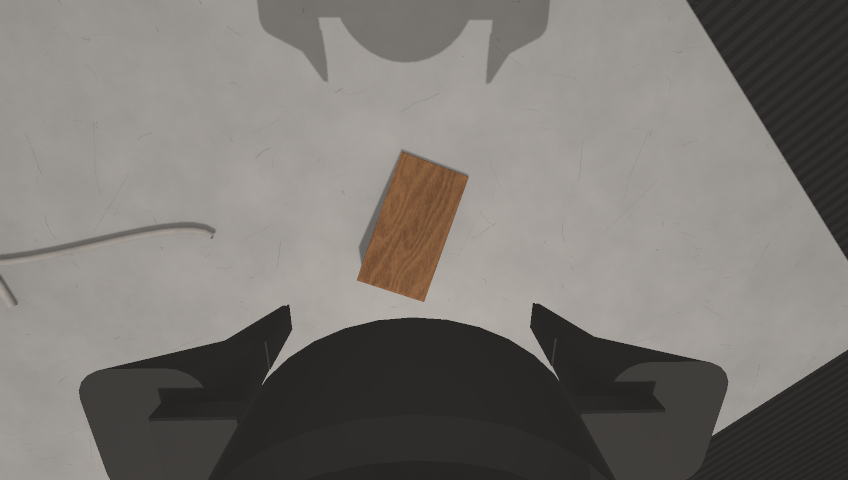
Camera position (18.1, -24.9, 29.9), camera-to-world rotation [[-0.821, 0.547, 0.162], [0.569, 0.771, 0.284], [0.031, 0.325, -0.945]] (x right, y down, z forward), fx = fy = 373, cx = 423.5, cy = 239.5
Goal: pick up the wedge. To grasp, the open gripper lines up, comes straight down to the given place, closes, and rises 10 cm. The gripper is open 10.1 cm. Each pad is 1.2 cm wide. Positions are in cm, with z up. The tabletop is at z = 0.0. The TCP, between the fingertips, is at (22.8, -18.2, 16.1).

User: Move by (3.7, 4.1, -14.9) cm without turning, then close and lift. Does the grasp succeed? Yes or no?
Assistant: No

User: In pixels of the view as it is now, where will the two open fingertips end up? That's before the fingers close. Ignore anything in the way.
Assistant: (344, 281) and (464, 281)

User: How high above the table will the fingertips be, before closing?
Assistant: 1.2 cm
